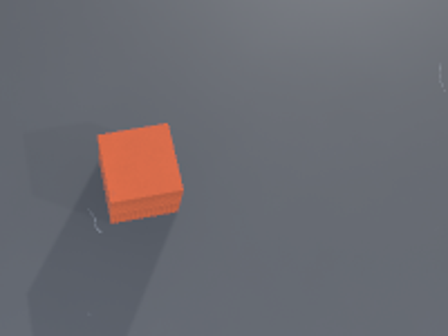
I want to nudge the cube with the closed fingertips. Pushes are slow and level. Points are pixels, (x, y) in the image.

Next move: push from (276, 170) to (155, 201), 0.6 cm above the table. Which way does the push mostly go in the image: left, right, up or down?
left

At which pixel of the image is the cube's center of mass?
(138, 174)

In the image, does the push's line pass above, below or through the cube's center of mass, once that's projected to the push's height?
Below it

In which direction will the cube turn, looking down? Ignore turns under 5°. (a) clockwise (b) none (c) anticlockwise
a
